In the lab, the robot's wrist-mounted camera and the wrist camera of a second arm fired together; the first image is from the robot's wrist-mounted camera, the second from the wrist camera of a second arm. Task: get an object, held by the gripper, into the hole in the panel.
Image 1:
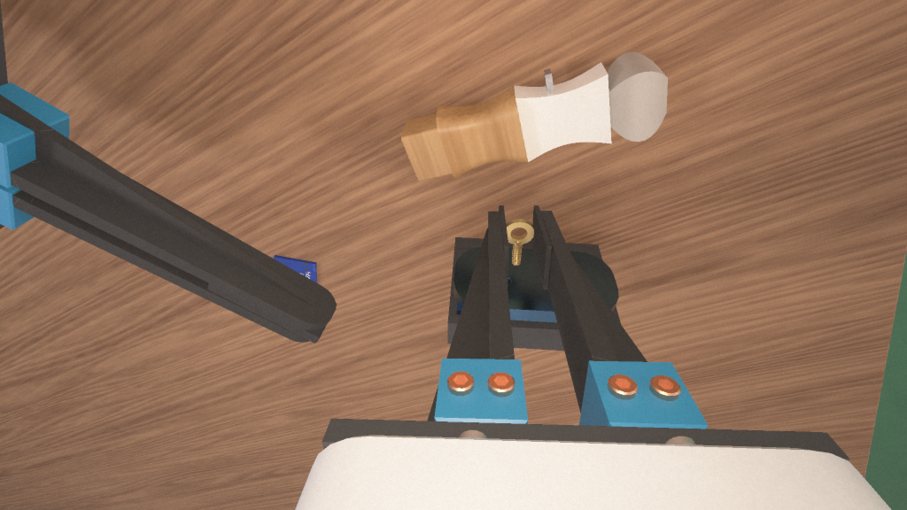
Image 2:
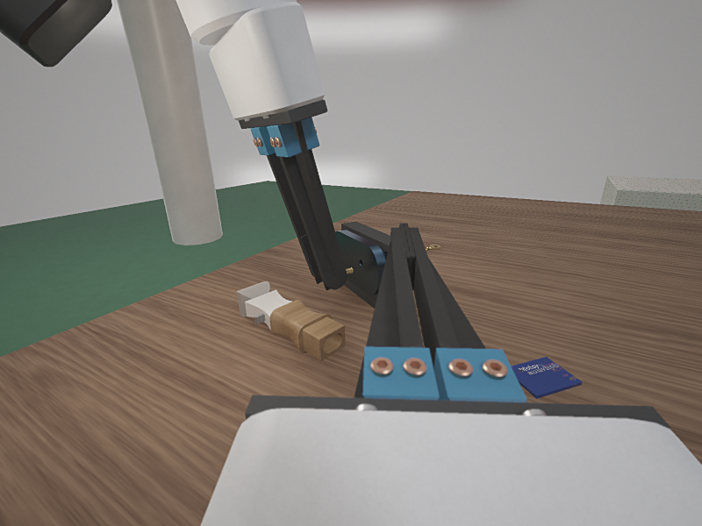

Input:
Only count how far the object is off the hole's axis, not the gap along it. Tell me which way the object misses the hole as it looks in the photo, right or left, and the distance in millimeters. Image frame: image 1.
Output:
Right, 3 millimeters
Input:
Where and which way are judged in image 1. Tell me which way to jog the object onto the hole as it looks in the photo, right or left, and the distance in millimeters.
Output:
Left, 3 millimeters
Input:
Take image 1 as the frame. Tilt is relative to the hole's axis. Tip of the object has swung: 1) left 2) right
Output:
2
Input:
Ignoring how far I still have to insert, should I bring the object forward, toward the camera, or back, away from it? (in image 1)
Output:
I should bring it forward.
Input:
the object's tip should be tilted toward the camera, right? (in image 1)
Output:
yes
